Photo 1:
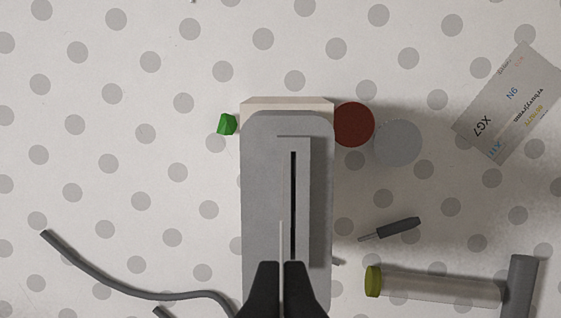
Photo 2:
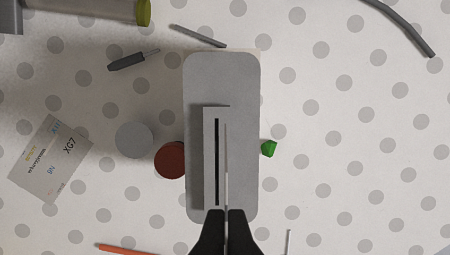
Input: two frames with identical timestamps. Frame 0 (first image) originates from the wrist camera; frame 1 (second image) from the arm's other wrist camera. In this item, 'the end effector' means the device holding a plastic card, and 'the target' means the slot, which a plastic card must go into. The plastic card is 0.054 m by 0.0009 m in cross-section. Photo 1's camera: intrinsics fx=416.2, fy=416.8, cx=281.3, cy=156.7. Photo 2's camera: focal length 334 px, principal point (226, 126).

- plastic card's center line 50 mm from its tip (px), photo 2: (225, 205)
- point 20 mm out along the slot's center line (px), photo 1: (294, 220)
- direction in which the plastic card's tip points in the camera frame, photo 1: [0.01, -0.19, 0.98]
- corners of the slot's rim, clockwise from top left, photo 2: (214, 118), (218, 118), (219, 205), (215, 205)
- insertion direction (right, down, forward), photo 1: [0.01, -0.19, 0.98]
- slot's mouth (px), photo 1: (293, 207)
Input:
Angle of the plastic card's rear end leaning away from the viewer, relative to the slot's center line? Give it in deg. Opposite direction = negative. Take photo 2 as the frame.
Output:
0
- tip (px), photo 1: (282, 214)
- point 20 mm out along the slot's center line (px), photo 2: (216, 173)
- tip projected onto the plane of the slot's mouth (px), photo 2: (225, 163)
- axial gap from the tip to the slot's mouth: 11.7 mm
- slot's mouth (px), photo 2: (216, 162)
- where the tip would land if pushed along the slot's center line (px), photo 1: (282, 206)
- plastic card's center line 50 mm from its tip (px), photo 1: (282, 260)
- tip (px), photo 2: (225, 169)
